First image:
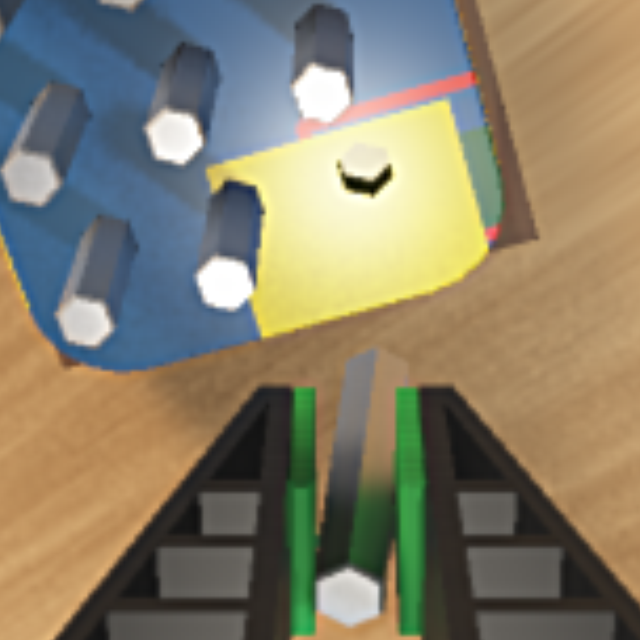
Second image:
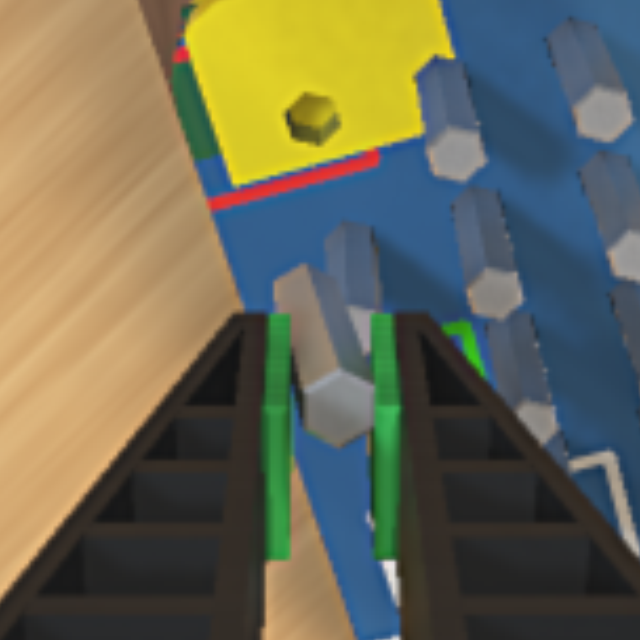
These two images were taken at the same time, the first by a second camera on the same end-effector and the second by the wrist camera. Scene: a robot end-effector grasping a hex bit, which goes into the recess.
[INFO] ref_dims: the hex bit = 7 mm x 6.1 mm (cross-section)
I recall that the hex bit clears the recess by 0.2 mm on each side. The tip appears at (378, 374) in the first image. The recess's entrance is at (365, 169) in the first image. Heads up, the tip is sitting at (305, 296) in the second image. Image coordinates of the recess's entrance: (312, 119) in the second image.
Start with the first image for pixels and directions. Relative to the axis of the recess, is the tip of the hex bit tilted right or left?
right
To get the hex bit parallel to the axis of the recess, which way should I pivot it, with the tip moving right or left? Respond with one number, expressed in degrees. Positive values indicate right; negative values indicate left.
-5.2
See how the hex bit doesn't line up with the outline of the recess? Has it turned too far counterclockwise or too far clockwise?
clockwise
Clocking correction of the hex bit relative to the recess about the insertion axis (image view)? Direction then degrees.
CCW 16.4 deg
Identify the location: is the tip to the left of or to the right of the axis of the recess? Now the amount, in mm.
0.5 mm right
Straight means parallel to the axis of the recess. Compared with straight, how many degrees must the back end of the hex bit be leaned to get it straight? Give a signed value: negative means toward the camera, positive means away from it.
-8.0°
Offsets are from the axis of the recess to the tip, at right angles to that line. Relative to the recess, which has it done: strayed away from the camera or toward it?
away
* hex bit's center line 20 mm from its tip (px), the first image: (362, 491)
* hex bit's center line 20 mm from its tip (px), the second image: (323, 355)
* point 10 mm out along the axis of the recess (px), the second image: (312, 145)
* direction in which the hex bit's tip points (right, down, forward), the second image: [-0.09, -0.32, 0.94]
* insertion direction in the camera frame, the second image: [0.00, -0.45, 0.89]
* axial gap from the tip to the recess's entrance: 59.5 mm
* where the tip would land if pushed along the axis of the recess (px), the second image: (307, 106)
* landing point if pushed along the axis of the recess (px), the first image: (370, 182)
